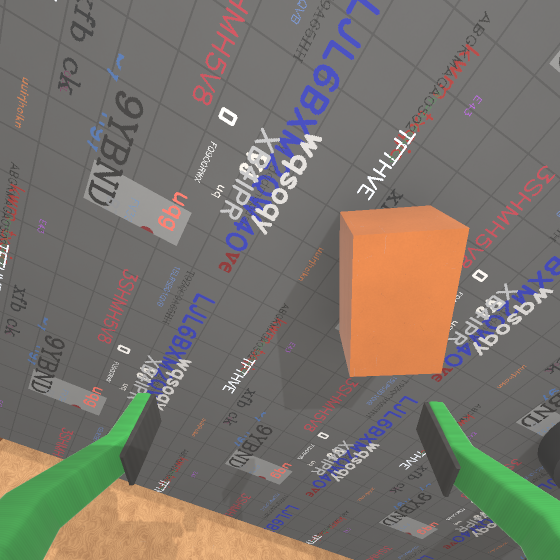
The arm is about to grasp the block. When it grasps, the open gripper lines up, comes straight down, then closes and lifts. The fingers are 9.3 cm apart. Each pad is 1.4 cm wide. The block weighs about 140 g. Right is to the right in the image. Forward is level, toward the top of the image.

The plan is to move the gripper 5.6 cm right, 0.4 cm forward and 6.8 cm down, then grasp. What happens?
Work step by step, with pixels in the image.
Open fingertips: (306, 303) and (479, 307)
Their height above the table: 2.1 cm
Way in: clear.
The fingers overlap it by 2.0 cm from their tips.
Width at the pads: 4.8 cm
Once gripped, the pads press on it about 5° from head-on.
Weight: about 140 g
Center of mass: (389, 291), 0.8 cm horizontally from the middle of where it's gripped
The pads can hold that.
Answer: It's held firmly, and lifts cleanly.

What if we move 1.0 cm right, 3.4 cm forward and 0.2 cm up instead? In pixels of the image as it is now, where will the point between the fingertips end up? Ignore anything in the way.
(323, 336)

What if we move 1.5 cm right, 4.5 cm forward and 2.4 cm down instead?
(332, 269)

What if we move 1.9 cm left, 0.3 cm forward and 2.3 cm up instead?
(223, 467)

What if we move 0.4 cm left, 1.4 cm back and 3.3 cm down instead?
(279, 375)

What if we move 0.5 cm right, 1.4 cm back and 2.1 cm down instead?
(299, 394)

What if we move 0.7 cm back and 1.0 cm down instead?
(287, 402)

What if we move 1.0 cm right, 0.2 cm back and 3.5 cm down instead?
(311, 352)

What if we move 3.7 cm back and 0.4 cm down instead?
(287, 467)
